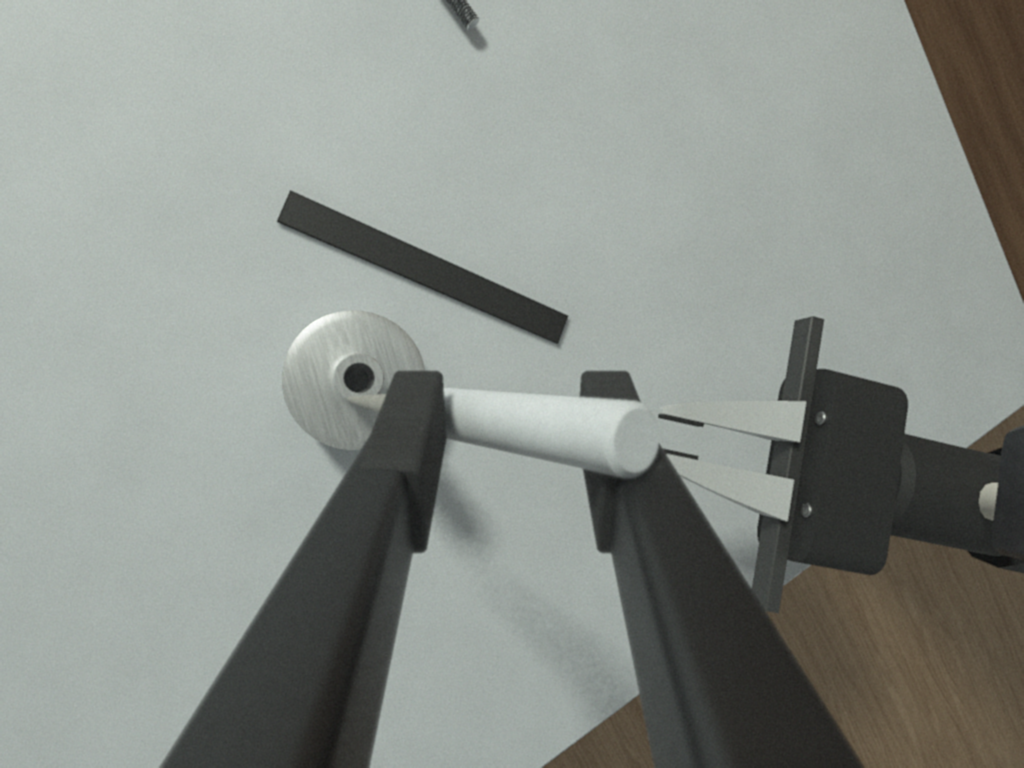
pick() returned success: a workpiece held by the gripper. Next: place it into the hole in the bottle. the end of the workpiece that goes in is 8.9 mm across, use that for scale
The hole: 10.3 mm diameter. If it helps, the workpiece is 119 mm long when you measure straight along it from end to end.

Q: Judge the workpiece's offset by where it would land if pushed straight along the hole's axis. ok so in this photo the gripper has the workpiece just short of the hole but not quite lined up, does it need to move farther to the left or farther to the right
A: farther to the right

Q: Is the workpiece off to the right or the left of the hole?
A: It's off to the left.

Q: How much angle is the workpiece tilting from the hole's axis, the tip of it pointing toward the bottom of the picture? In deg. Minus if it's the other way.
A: -2

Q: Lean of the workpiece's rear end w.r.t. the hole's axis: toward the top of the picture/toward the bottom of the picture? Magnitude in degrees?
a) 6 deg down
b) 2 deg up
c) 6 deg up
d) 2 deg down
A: d

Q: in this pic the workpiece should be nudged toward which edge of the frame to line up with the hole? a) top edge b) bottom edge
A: a

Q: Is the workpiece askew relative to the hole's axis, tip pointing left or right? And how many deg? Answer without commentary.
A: left, 19 deg

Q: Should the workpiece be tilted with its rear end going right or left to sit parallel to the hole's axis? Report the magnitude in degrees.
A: left, 19 deg

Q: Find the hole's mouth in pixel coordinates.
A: (359, 377)

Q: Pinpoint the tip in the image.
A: (350, 399)

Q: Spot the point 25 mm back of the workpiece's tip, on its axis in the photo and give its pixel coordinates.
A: (382, 403)

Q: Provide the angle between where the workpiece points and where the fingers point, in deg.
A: 42 deg

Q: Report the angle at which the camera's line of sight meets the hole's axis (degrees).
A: 2 deg

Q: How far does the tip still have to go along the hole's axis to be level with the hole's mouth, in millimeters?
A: Unclear from nearly end-on: about 0 to 21 mm. A side view would settle it.

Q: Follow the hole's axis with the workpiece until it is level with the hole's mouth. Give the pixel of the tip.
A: (349, 398)
